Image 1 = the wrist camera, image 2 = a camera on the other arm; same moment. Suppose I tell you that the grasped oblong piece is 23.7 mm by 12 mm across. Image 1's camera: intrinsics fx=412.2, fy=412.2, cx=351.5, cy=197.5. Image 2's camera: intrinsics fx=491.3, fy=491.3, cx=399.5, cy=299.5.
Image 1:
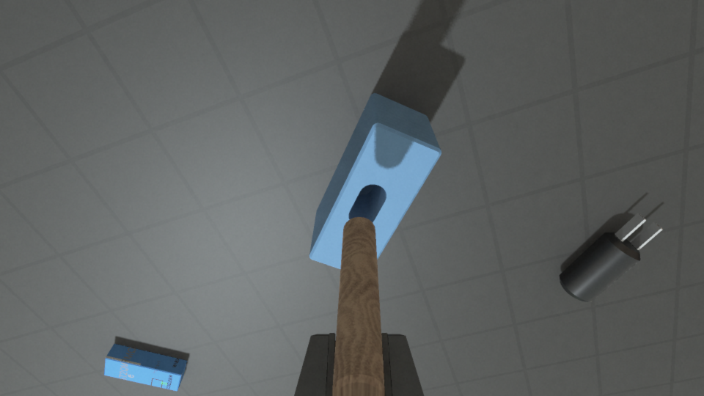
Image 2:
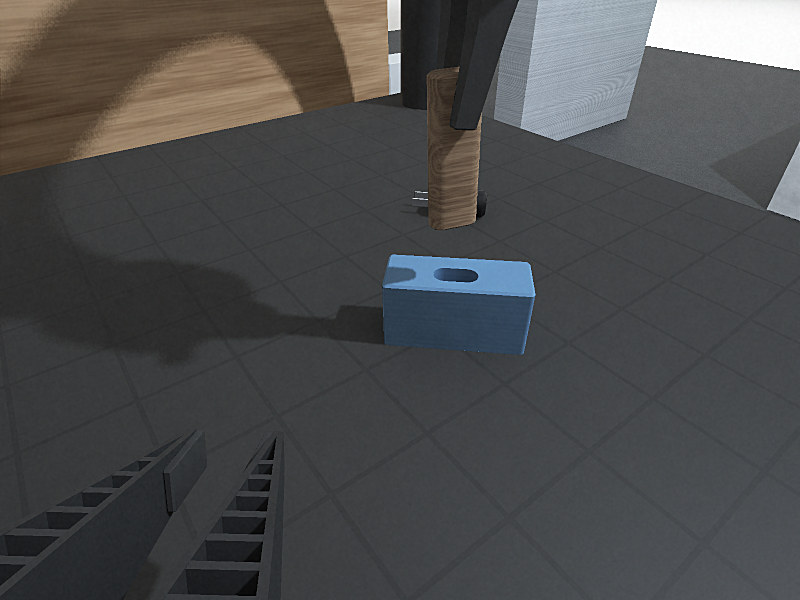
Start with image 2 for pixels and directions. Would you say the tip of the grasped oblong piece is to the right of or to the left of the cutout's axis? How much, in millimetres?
3.6 mm left
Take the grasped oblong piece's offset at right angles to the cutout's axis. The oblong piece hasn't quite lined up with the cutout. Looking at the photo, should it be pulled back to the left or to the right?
It should be pulled back to the right.
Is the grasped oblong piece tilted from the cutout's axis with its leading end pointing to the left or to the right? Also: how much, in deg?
2° right
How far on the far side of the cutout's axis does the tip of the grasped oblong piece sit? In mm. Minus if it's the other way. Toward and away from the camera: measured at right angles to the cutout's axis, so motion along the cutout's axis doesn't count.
-5.7
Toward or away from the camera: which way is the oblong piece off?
Toward the camera
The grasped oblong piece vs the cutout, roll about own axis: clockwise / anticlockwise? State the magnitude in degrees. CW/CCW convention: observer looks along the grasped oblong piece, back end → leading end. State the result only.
23° anticlockwise
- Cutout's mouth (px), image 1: (367, 206)
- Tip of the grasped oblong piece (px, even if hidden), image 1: (359, 241)
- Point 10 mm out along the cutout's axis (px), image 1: (367, 218)
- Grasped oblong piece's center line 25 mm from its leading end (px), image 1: (358, 285)
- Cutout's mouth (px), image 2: (455, 275)
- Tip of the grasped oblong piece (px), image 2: (452, 223)
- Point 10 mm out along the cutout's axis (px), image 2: (456, 259)
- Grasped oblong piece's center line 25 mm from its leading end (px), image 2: (453, 174)
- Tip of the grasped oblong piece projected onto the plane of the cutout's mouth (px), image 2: (448, 280)
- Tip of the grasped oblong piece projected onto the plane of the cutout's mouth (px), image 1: (359, 195)
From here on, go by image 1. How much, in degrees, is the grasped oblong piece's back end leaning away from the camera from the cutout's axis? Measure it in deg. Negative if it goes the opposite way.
-2
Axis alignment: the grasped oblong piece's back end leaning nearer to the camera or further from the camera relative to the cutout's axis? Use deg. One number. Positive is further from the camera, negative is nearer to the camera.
-2
